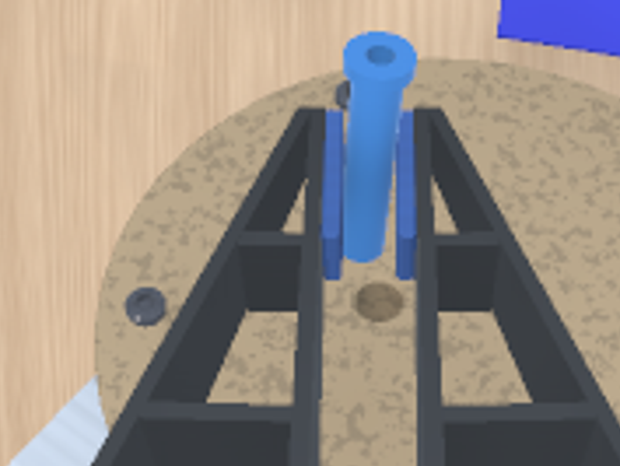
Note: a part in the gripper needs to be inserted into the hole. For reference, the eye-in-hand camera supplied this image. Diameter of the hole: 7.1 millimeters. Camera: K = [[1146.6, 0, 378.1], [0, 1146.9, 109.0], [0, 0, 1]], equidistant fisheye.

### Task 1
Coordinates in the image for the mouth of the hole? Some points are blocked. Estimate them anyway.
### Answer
[378, 298]
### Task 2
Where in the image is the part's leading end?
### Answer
[361, 244]
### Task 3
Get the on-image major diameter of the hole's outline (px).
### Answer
48
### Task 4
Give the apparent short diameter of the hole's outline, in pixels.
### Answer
39
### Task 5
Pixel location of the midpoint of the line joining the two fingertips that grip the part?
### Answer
[369, 132]
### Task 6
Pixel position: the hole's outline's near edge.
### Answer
[378, 318]
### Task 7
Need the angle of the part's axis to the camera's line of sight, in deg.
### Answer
40
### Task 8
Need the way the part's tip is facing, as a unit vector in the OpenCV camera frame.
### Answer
[-0.08, 0.72, 0.69]
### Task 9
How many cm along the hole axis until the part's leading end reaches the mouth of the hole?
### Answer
1.7 cm
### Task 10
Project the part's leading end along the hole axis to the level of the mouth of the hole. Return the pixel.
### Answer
[360, 316]
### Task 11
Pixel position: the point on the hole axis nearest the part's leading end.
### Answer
[380, 226]
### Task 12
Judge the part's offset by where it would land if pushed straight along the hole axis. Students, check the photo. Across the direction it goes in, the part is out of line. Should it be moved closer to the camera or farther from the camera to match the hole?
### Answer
Farther
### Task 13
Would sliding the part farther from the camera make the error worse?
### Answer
No
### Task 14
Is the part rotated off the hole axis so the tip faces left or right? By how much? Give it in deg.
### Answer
3° left
